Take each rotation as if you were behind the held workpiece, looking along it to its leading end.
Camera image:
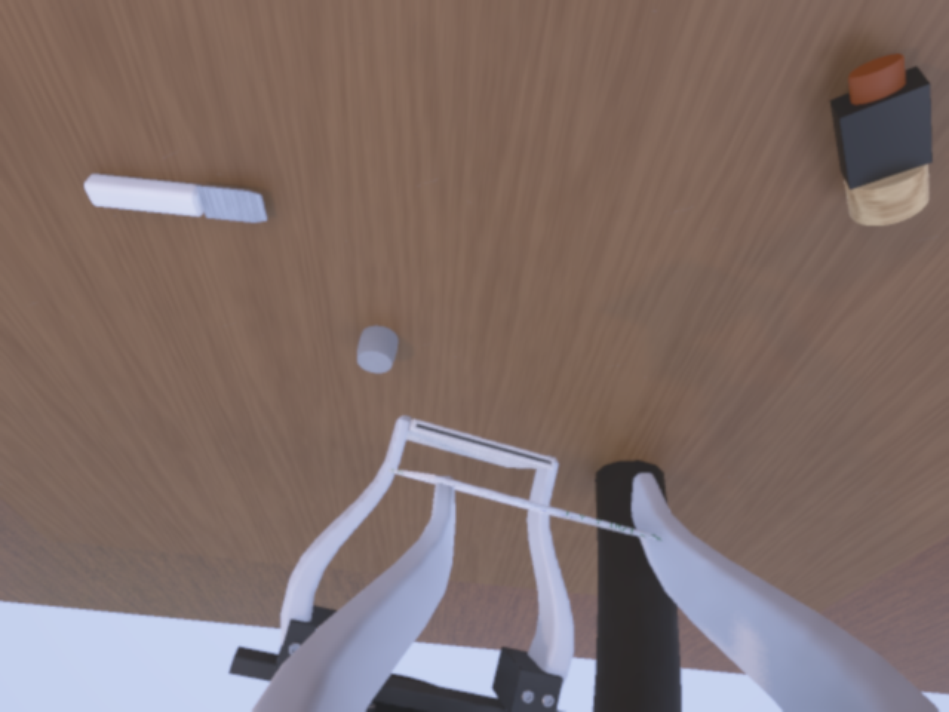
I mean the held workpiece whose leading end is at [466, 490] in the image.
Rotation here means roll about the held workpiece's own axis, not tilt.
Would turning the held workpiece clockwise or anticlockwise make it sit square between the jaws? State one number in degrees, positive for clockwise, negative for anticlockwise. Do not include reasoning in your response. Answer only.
-16
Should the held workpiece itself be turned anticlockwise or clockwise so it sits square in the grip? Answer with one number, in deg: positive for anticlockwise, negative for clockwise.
16
